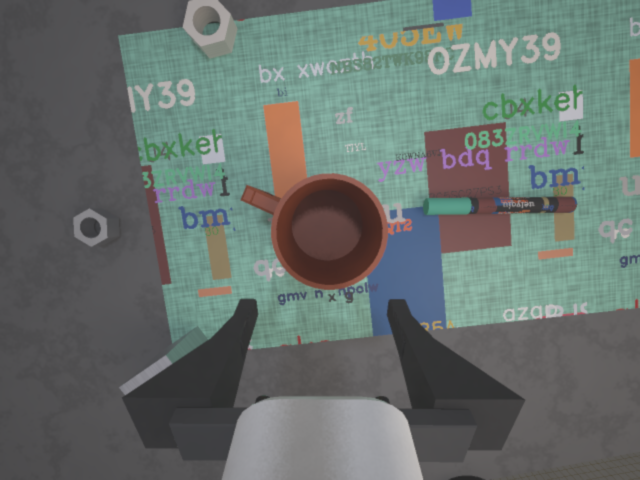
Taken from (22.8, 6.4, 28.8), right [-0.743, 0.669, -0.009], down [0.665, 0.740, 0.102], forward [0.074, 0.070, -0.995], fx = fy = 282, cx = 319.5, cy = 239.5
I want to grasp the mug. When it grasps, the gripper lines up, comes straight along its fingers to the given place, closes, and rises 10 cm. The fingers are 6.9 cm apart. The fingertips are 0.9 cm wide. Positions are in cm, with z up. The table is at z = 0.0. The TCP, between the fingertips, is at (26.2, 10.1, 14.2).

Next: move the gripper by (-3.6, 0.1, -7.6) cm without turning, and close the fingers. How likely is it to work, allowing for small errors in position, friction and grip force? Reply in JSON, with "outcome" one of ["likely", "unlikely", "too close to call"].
{"outcome": "unlikely"}
